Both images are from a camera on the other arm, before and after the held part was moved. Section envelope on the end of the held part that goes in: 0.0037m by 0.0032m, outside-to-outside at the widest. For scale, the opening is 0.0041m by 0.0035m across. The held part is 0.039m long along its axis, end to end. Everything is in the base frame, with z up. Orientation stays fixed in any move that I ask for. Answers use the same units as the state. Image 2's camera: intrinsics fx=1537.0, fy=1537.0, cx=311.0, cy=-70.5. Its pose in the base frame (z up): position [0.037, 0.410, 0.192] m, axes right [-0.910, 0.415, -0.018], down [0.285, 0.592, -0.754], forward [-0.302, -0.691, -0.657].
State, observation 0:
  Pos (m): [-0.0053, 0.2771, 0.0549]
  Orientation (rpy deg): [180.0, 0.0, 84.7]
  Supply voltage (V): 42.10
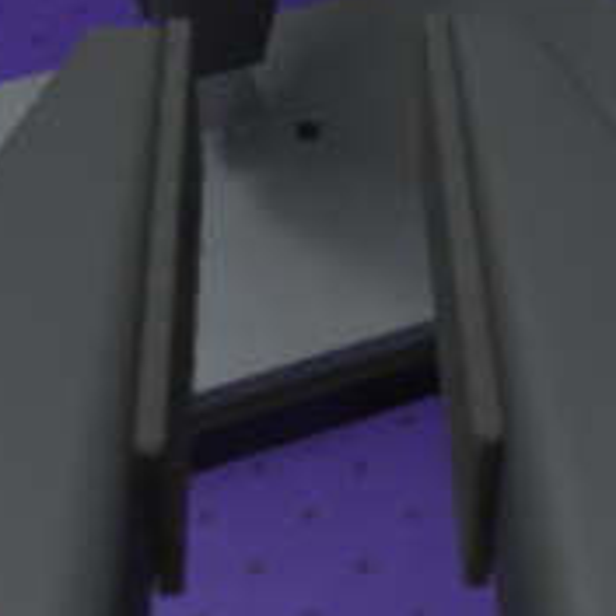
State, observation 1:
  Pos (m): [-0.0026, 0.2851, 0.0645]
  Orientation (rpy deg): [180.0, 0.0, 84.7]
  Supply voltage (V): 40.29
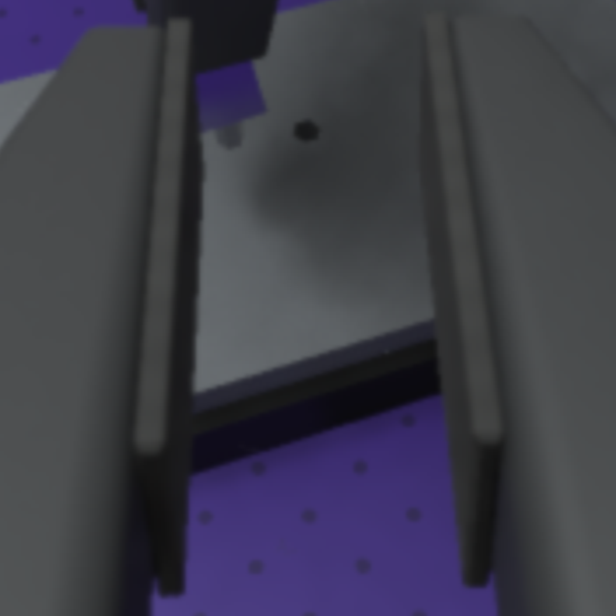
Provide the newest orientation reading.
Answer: [180.0, 0.0, 84.7]

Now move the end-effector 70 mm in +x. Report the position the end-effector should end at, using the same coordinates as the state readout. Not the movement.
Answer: [0.0674, 0.2851, 0.0645]
